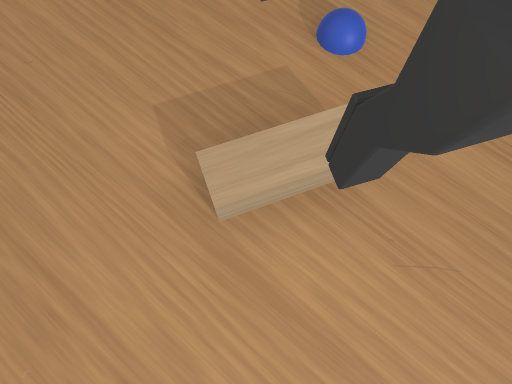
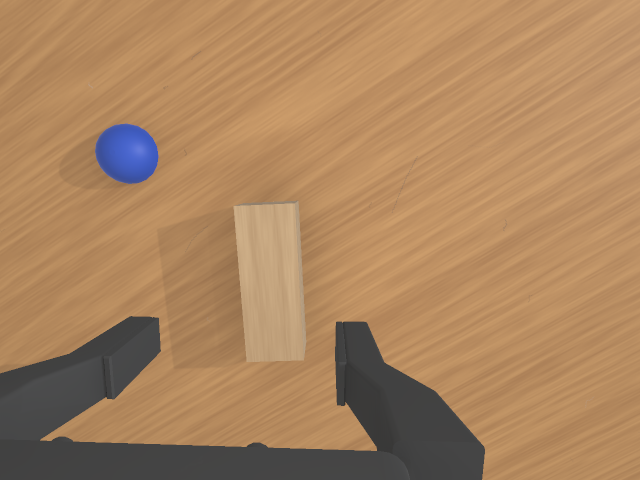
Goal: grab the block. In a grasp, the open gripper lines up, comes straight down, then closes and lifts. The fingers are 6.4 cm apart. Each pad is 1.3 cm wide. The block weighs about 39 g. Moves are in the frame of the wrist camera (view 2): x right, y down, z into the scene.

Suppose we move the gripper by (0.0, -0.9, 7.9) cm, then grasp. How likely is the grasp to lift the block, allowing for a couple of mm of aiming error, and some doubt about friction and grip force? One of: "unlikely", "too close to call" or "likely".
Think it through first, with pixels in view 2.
Open fingertips: (220, 283) and (330, 285)
Their height above the table: 0.9 cm
Way in: clear.
The fingers overlap it by 1.5 cm from their tips.
Width at the pads: 3.2 cm
Once gripped, the pads press on it head-on.
Weight: about 39 g
Center of mass: (273, 279), 0.4 cm horizontally from the middle of where it's gripped
The pads can hold that.
Answer: likely

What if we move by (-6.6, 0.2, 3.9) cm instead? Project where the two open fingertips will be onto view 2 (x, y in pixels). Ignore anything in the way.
(58, 316) and (192, 319)

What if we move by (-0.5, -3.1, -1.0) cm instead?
(132, 249) and (320, 252)
